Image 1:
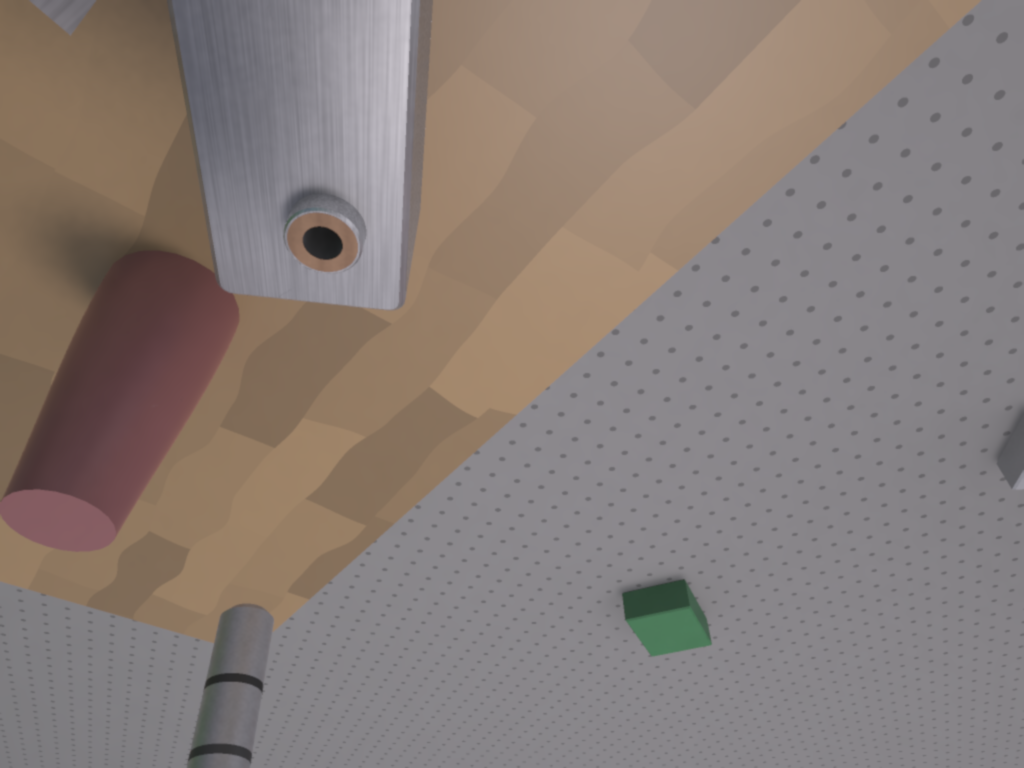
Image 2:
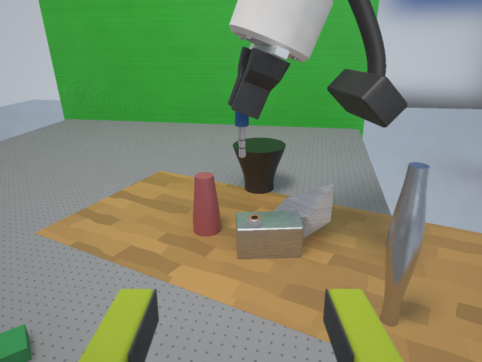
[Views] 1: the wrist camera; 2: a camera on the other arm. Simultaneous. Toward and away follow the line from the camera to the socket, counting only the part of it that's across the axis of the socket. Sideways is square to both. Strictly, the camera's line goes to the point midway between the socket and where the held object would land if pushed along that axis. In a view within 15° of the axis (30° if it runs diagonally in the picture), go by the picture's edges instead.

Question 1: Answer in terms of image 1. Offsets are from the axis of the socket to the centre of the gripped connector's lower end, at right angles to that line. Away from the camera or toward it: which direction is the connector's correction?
Toward the camera.
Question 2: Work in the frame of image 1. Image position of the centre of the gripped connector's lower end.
(248, 612)
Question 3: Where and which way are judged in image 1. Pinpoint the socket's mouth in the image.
(322, 243)
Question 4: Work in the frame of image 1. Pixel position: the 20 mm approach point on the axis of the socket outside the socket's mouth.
(299, 316)
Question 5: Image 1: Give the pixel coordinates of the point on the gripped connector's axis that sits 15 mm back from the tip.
(224, 739)
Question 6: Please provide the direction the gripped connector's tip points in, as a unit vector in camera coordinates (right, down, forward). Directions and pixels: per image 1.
[-0.08, -0.70, 0.71]
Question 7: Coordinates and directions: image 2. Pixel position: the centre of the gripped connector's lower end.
(242, 156)
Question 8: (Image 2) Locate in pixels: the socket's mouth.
(254, 217)
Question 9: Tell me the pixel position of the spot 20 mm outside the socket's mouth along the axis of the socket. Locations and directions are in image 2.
(254, 199)
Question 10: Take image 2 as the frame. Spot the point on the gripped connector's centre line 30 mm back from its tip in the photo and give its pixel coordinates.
(241, 124)
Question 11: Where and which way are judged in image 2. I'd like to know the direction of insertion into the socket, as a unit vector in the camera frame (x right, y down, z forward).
[0.02, 0.92, 0.39]
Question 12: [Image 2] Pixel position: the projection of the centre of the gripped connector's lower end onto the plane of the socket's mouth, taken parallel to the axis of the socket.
(243, 218)
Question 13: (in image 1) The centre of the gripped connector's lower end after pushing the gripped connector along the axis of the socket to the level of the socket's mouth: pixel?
(336, 294)
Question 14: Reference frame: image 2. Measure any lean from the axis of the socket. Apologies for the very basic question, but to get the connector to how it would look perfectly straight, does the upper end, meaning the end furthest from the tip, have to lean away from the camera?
Yes
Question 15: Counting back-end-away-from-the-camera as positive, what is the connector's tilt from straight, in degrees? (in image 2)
-4.3 degrees
